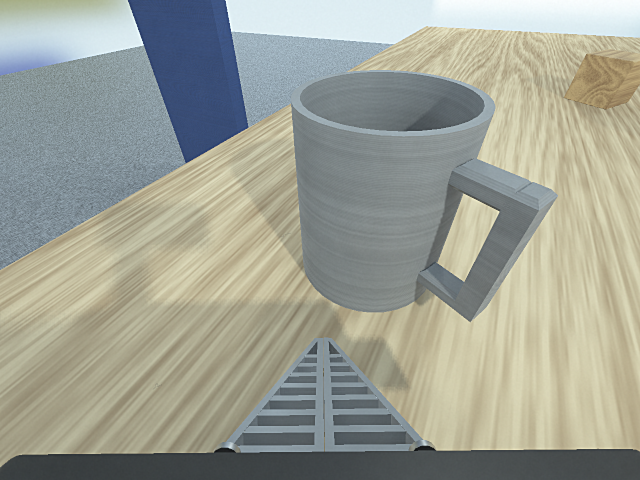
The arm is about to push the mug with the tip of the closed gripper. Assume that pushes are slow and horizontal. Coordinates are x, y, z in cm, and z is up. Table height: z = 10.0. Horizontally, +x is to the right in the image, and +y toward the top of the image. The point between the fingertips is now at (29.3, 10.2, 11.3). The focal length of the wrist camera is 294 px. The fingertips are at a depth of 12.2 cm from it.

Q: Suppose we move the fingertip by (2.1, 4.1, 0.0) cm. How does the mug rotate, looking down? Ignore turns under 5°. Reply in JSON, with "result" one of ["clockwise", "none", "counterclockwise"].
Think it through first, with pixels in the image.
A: The push goes from (323, 347) to (363, 271).
In the image, it goes mostly up.
The center of mass is at (382, 210). Projected to the push's height, it's at (376, 248).
The push's line passes through the center of mass.
Pushing up, through the center of mass, slides it with almost no turn.
Answer: {"result": "none"}
